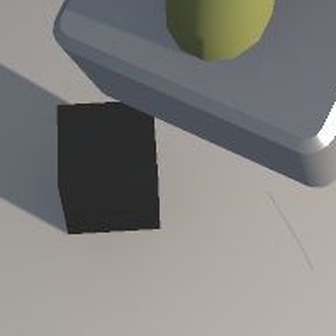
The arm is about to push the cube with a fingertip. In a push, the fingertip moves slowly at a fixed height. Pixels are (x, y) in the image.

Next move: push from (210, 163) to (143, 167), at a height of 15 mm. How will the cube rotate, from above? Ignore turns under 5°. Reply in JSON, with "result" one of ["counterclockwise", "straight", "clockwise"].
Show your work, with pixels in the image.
In the image, it goes mostly left.
The center of mass is at (109, 168).
The push's line passes through the center of mass.
Pushing left, through the center of mass, slides it with almost no turn.
Answer: {"result": "straight"}
